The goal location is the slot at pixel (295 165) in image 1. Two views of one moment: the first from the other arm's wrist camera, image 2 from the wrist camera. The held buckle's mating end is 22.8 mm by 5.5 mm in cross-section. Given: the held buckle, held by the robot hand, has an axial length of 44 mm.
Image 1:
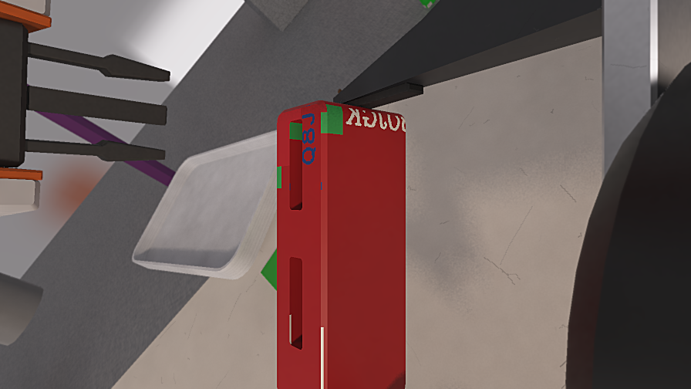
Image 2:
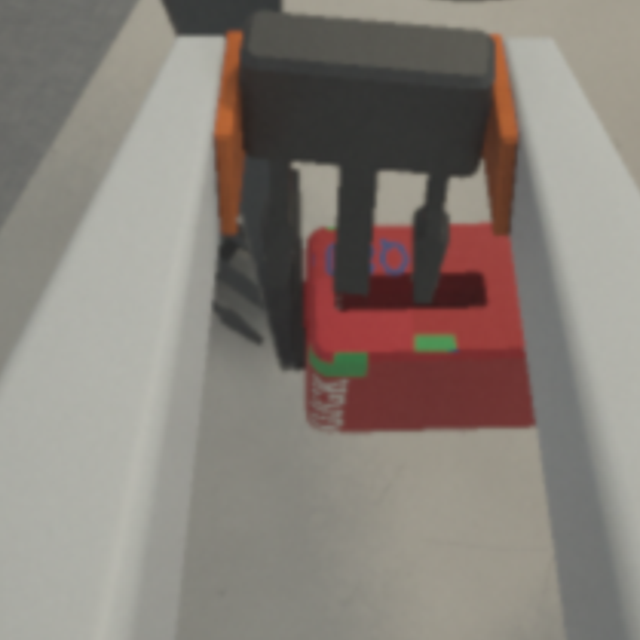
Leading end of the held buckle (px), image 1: [162, 115]
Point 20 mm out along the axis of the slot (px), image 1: [222, 161]
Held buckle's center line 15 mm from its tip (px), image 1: [92, 106]
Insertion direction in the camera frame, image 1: [0.77, 0.00, 0.64]
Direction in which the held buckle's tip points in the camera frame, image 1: [0.70, 0.00, 0.72]
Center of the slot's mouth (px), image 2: [410, 291]
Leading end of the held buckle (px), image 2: [351, 276]
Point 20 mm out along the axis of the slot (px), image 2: [421, 225]
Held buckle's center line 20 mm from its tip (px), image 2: [358, 181]
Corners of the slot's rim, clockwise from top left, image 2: [332, 274], [483, 271], [489, 307], [334, 311]
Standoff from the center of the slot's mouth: 29.5 mm
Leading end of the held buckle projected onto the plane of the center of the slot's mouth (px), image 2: [341, 371]
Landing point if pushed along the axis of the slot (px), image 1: [271, 128]
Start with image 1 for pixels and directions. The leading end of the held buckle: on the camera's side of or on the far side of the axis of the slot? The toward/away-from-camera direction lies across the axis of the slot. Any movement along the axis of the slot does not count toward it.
Far side
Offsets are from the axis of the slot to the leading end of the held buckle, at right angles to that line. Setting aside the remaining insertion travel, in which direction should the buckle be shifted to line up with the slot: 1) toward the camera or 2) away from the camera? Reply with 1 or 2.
1
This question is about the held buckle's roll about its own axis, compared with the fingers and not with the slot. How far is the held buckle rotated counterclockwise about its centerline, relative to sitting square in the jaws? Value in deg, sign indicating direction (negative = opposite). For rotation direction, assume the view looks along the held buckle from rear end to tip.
-5
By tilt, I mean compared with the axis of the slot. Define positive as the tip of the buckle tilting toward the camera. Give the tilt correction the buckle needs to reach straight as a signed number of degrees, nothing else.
6
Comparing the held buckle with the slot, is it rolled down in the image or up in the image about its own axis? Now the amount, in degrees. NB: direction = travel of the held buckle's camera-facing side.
8 degrees down
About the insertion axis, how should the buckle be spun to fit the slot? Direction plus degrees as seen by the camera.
CCW 8°
